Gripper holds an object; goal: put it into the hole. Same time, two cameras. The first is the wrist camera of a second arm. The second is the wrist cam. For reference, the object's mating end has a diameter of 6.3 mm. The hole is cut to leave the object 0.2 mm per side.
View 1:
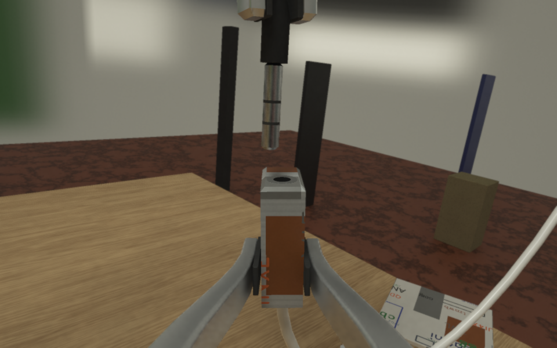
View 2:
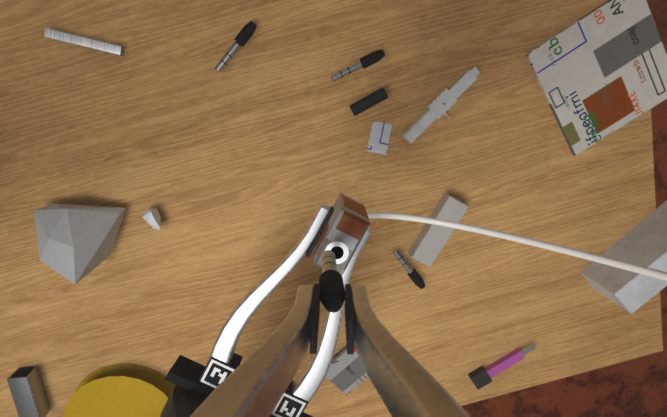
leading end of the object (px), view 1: (269, 148)
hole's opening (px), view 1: (282, 179)
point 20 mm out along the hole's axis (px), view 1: (282, 126)
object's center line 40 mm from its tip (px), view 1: (275, 31)
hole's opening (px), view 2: (336, 252)
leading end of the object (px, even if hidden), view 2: (328, 256)
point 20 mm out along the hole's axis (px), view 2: (337, 266)
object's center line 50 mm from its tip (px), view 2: (333, 303)
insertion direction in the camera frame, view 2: [0.00, -0.22, 0.98]
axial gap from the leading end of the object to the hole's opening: 11.7 mm
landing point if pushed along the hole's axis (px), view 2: (328, 248)
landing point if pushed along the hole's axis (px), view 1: (269, 179)
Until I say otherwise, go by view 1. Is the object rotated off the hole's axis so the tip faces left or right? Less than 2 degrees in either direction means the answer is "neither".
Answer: left
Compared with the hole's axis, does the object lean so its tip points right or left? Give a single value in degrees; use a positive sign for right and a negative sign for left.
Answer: -3
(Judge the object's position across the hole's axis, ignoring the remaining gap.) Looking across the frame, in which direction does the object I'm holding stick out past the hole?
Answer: To the left.
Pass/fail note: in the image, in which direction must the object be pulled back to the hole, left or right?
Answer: Right
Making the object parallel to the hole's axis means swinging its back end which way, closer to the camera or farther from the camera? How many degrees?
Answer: 0 degrees
